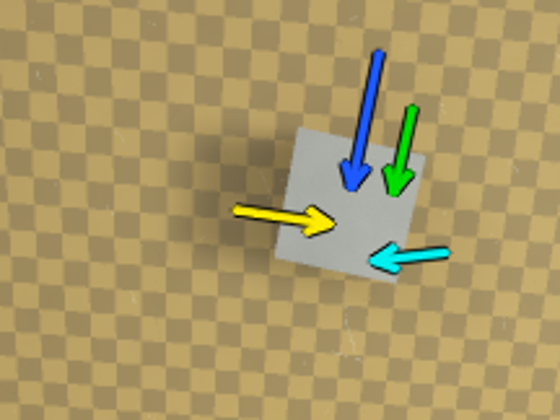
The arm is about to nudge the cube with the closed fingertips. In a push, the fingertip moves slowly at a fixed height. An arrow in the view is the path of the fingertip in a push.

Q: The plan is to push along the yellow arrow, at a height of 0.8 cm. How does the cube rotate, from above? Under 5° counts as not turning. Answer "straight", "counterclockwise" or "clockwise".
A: counterclockwise

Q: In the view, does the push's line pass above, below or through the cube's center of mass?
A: Below it

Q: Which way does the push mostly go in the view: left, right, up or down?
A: right
